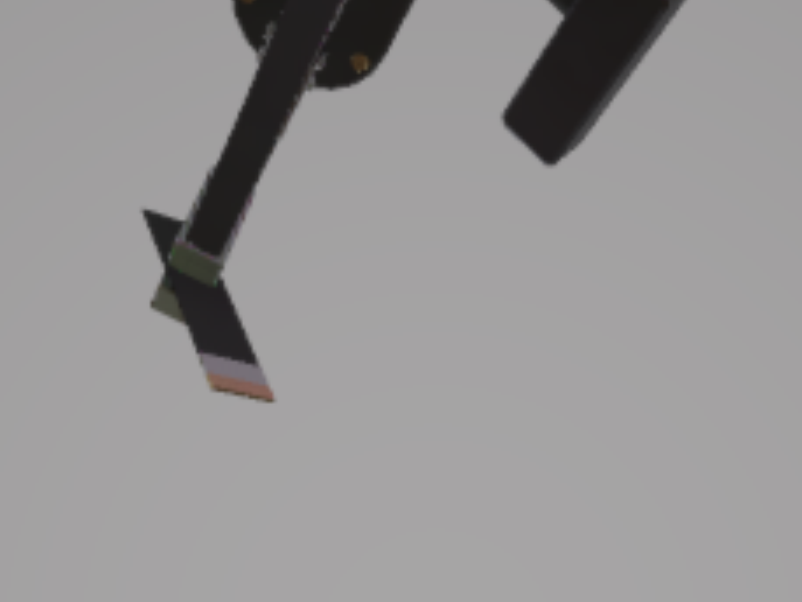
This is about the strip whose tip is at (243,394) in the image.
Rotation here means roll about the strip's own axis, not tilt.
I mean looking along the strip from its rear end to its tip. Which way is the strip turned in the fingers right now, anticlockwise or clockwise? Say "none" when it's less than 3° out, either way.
Anticlockwise
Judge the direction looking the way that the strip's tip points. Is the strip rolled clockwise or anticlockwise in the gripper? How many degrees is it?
Anticlockwise, 9°
